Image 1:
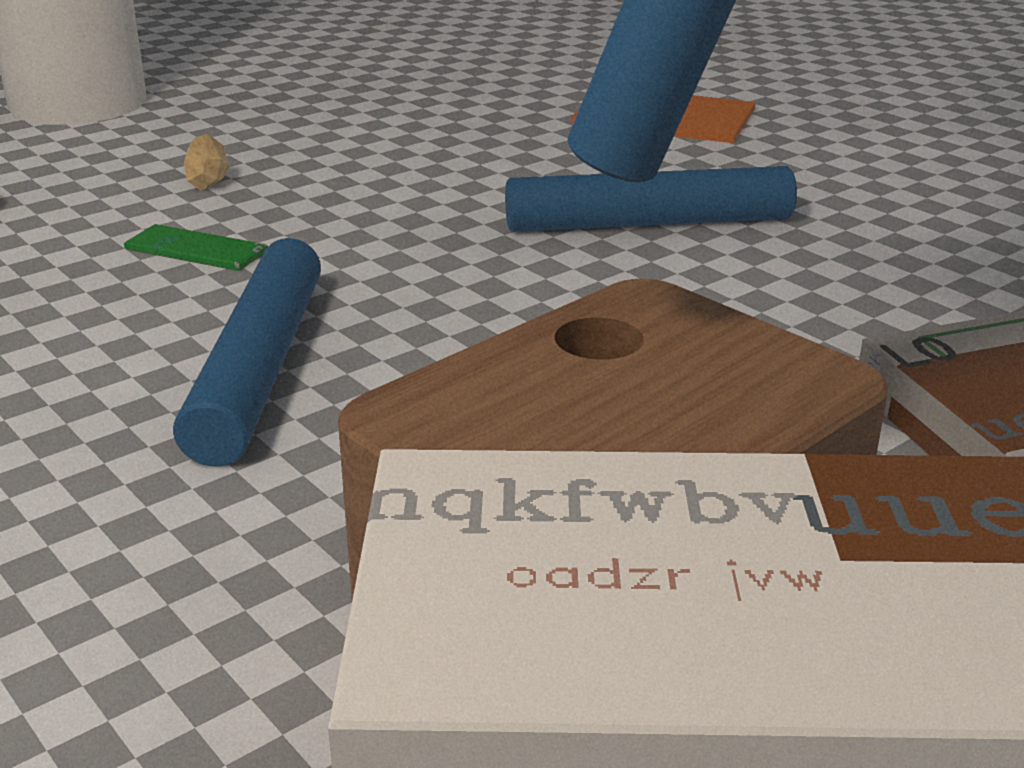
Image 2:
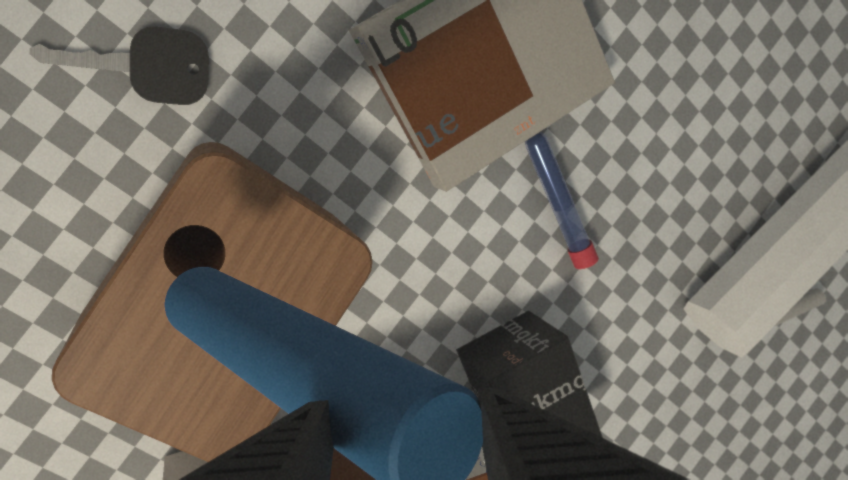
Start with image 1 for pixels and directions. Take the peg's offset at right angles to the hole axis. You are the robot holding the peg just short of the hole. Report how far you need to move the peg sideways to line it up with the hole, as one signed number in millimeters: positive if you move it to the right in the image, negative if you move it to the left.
-0.7 mm

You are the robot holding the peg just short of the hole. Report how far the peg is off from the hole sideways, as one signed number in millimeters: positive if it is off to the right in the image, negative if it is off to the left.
+0.7 mm

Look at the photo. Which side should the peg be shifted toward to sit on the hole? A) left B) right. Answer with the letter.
A

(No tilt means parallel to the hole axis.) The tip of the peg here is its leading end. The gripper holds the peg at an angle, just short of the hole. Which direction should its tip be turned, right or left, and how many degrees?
Right, 20 degrees

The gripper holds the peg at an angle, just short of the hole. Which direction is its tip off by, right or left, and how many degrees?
Left, 20 degrees

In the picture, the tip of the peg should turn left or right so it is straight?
right

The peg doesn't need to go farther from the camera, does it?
Yes, it does.

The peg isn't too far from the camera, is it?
No, it isn't.
